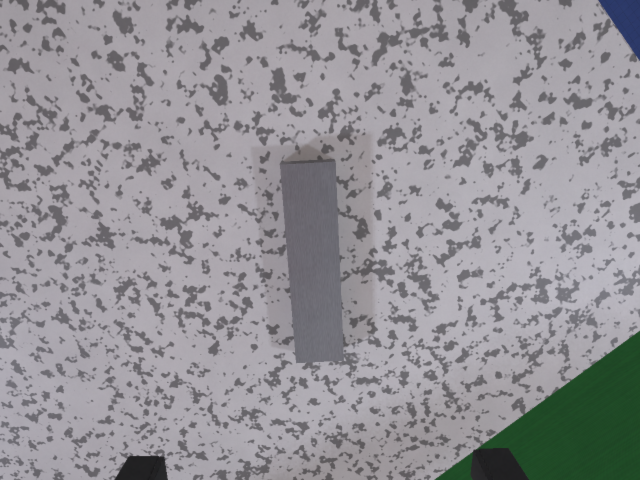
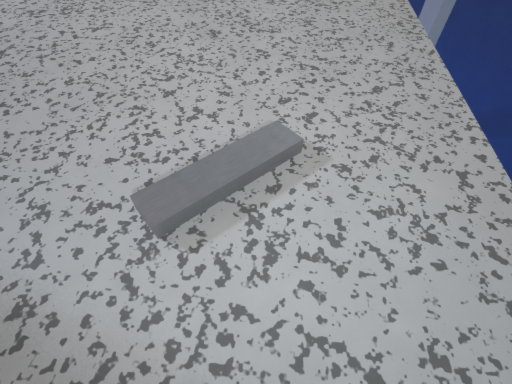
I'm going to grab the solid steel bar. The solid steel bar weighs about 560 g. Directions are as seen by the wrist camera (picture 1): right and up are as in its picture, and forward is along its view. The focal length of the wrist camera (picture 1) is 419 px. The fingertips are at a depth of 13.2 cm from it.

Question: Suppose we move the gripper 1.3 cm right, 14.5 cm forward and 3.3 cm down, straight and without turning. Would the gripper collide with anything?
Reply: No
